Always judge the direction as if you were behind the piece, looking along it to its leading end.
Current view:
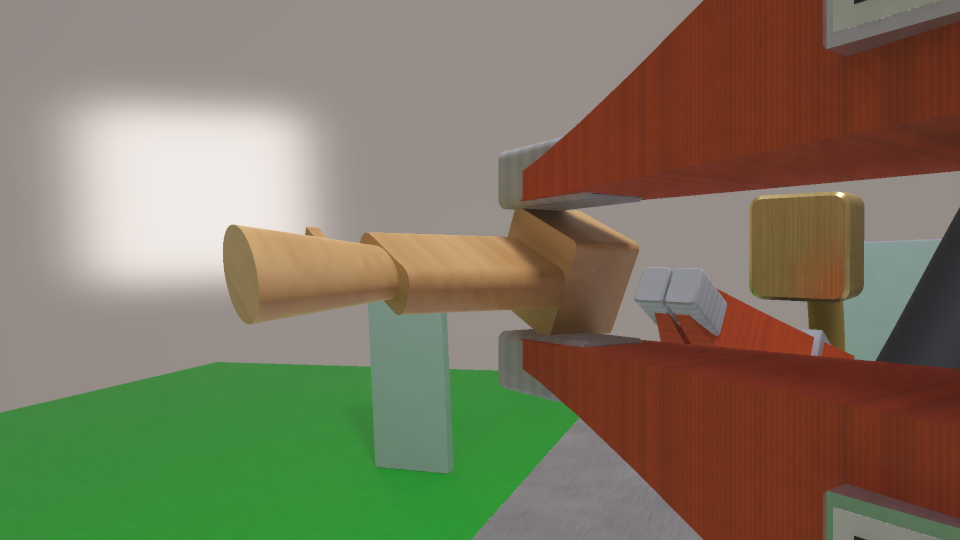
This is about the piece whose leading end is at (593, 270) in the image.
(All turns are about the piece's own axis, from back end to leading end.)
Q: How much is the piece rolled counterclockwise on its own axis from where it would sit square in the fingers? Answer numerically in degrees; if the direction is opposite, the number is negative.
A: -25
